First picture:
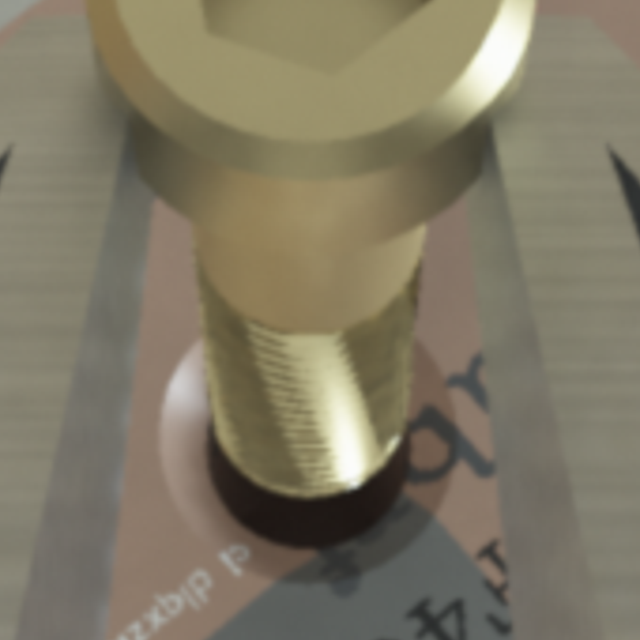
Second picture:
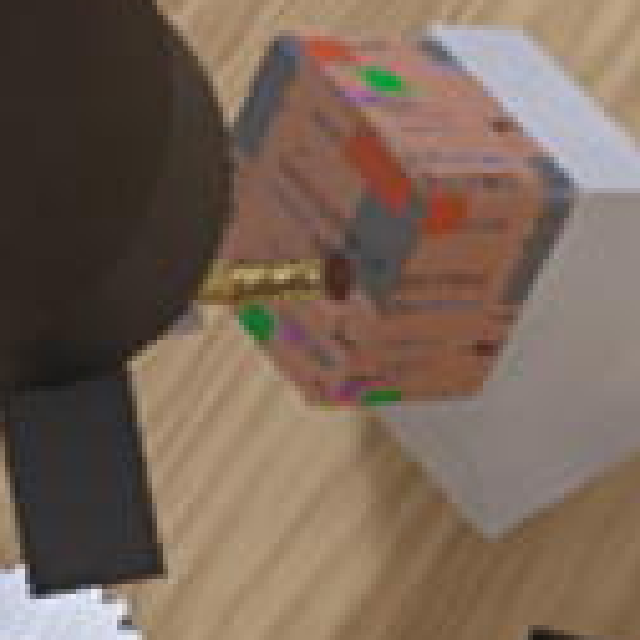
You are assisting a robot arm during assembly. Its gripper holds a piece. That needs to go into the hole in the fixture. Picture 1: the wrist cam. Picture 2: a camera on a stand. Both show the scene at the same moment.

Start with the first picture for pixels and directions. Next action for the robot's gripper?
It's lined up and straight, so slide it straight in.
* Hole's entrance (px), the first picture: (308, 435)
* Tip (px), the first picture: (307, 401)
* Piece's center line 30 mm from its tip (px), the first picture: (309, 119)
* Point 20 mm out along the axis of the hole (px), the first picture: (308, 276)
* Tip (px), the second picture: (310, 280)
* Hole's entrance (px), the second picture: (330, 279)
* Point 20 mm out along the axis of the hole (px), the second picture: (244, 281)
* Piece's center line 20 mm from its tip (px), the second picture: (223, 282)
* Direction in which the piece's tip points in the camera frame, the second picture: [0.67, -0.11, 0.73]
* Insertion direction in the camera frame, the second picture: [0.67, -0.12, 0.73]
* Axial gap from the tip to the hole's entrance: 5 mm
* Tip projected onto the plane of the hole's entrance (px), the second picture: (330, 279)
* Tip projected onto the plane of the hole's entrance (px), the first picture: (307, 433)

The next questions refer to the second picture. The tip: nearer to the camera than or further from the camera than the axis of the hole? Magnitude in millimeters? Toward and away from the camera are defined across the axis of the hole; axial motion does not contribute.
0 mm
